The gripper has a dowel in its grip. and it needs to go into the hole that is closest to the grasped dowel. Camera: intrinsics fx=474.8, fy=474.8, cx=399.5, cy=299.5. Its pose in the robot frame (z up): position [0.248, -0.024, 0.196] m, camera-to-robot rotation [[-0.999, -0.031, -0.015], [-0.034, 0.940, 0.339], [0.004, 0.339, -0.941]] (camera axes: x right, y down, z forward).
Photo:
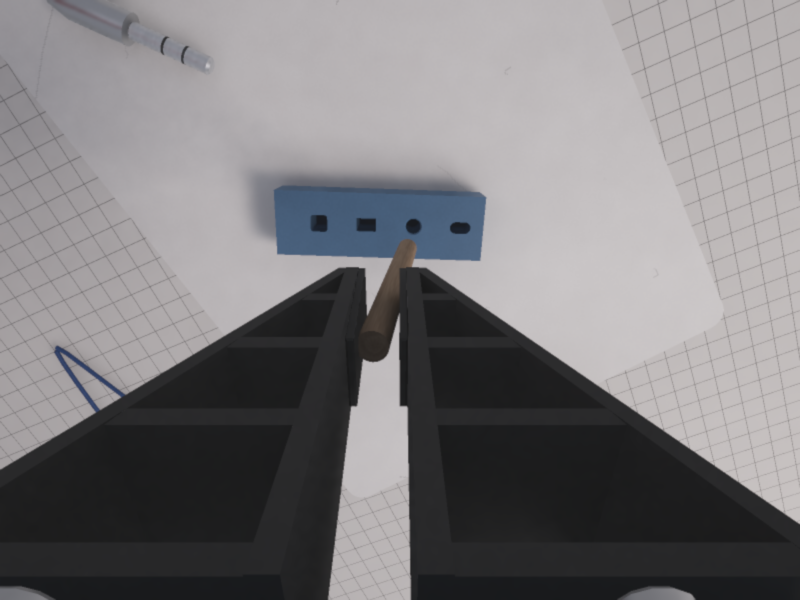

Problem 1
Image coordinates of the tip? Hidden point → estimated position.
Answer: [407, 248]
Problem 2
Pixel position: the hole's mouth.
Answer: [413, 226]
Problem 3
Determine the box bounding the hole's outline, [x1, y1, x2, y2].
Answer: [405, 219, 420, 233]
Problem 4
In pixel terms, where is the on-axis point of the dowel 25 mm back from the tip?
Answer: [399, 271]
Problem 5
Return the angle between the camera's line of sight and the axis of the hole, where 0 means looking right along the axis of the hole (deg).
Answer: 11
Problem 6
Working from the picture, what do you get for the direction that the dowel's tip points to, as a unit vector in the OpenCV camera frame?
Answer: [0.10, -0.33, 0.94]
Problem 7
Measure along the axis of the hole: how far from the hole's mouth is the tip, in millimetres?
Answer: Hard to tell from nearly end-on: probably 28 to 48 mm. A look from the side would help.
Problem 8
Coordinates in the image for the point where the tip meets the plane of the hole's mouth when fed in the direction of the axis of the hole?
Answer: [405, 220]
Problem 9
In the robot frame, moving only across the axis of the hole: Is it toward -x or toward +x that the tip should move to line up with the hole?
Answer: -x
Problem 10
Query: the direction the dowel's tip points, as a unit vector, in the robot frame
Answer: [-0.10, 0.00, -0.99]
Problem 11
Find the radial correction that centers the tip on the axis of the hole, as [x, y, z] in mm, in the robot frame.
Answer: [-3.2, 2.1, 0.0]
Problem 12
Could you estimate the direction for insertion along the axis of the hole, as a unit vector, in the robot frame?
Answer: [0.00, 0.00, -1.00]
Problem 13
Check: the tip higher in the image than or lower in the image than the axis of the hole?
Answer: Higher
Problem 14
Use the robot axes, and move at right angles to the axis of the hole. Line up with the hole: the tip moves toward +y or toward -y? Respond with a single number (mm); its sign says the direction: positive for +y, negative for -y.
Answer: 2.1
